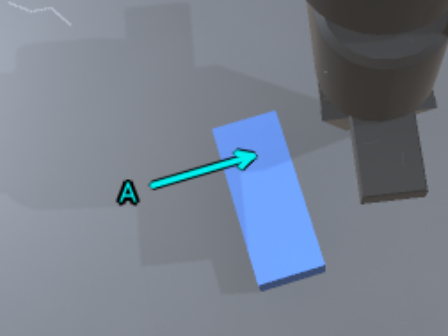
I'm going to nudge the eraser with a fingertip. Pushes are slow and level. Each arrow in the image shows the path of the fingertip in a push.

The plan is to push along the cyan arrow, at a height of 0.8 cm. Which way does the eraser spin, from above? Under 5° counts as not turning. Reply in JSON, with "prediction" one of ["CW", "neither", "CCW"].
{"prediction": "CW"}
